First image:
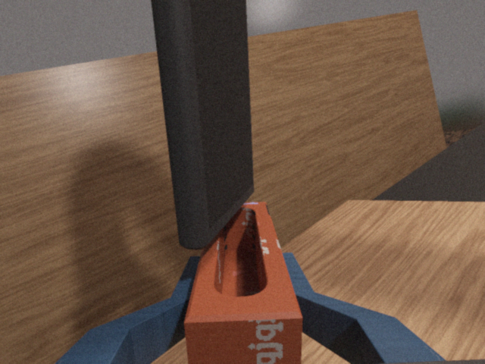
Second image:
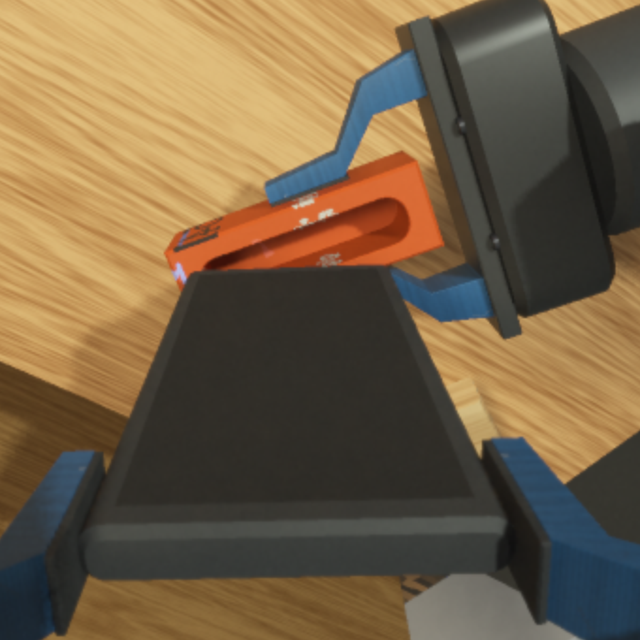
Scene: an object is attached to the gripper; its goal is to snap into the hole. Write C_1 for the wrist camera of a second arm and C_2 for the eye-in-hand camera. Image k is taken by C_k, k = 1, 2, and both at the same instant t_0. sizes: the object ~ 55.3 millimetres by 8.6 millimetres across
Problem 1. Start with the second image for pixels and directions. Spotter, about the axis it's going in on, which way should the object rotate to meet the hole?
Counterclockwise
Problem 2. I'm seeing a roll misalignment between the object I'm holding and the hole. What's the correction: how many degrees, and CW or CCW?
18° CCW
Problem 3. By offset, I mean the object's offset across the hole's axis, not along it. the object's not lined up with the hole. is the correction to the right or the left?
to the right
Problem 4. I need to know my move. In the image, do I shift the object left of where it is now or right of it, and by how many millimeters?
Right of it, 5.0 mm
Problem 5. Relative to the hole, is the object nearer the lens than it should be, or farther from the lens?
Farther
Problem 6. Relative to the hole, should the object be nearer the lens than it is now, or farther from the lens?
Nearer
